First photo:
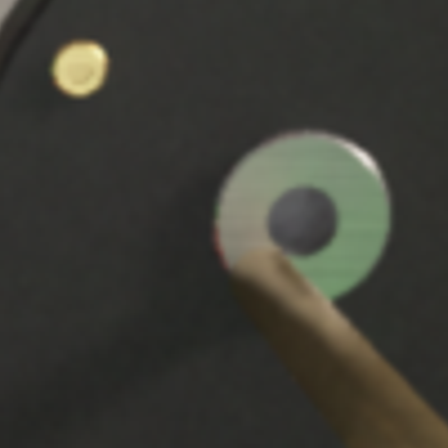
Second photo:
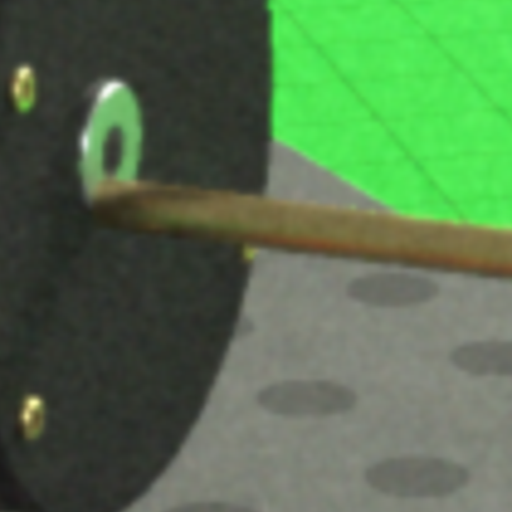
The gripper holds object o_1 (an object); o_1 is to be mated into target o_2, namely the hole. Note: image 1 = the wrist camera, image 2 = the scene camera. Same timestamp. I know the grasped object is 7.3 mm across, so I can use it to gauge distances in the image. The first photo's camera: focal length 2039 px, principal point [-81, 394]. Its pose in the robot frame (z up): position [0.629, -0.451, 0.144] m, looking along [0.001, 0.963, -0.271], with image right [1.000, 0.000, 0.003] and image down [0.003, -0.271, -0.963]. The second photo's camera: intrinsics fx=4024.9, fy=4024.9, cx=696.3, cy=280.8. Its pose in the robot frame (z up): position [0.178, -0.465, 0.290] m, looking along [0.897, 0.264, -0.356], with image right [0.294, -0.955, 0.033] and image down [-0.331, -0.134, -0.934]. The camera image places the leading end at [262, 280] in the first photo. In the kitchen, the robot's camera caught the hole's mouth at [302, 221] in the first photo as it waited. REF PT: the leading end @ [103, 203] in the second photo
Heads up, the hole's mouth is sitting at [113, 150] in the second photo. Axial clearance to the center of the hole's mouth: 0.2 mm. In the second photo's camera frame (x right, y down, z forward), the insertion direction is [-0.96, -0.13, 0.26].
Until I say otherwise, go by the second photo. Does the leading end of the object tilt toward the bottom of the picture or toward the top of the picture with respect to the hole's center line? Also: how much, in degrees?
0.8° down

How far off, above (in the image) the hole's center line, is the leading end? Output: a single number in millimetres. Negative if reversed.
-7.5

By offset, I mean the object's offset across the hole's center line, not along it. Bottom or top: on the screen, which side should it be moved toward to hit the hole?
top

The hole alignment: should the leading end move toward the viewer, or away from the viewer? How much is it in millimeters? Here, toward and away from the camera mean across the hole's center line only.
1.5 mm away

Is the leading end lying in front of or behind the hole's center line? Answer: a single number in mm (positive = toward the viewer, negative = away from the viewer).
1.5

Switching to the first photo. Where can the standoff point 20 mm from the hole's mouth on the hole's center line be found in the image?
[339, 259]

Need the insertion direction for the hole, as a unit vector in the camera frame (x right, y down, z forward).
[0.00, -0.27, 0.96]

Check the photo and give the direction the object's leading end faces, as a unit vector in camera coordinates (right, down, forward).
[-0.01, -0.26, 0.97]

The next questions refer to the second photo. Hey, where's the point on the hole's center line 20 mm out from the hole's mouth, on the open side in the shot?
[243, 168]

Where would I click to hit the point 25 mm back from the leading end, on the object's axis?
[267, 223]

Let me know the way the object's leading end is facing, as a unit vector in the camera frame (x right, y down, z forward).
[-0.96, -0.12, 0.26]

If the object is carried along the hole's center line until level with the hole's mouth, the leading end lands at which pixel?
[101, 203]

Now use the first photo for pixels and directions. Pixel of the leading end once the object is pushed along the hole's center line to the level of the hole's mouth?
[262, 280]
